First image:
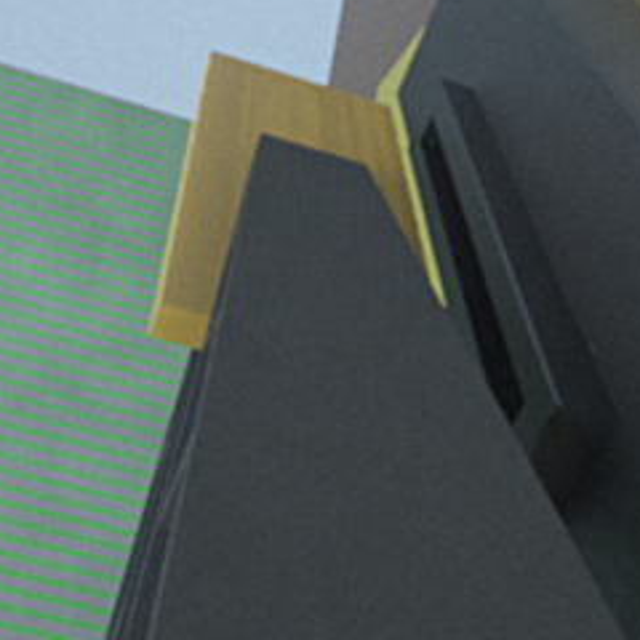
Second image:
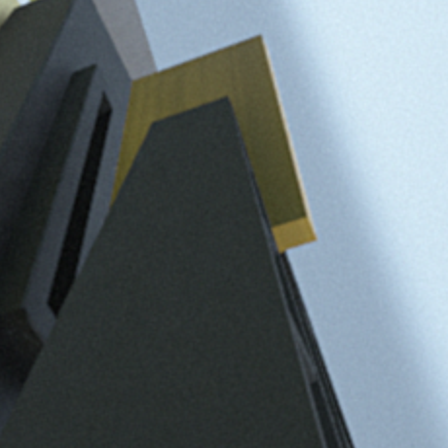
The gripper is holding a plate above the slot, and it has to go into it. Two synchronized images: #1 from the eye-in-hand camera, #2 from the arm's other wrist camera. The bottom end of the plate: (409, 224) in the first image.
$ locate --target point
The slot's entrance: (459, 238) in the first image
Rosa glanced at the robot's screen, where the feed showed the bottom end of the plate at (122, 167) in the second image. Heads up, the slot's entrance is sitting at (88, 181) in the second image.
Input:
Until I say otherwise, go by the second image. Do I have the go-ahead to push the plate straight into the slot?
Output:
Yes. It's lined up and straight, so guide it straight in.
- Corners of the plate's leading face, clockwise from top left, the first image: (391, 106), (456, 384), (439, 414), (381, 127)
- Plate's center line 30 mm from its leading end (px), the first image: (224, 169)
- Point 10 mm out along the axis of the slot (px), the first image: (399, 220)
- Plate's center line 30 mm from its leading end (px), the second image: (255, 121)
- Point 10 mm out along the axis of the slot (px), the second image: (131, 166)
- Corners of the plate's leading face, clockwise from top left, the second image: (131, 80), (139, 95), (107, 307), (94, 285)
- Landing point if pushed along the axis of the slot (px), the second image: (87, 179)
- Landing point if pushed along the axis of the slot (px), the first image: (457, 238)
